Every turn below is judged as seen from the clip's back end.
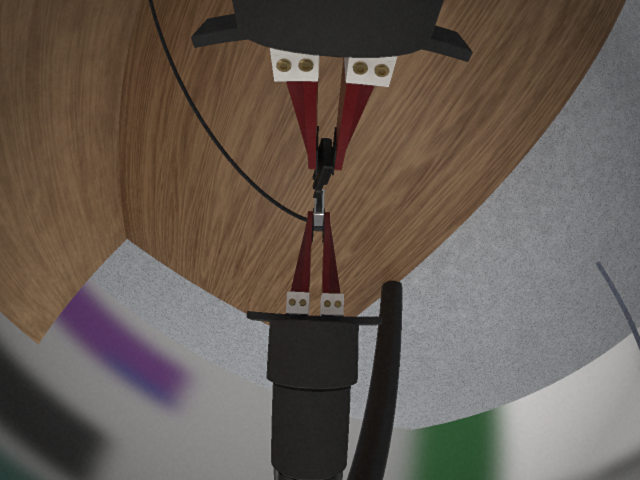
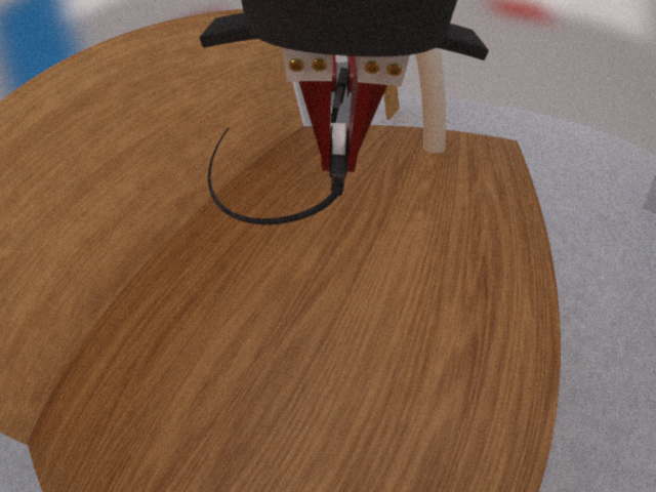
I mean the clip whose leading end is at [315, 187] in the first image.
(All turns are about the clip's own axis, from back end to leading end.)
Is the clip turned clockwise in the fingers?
No
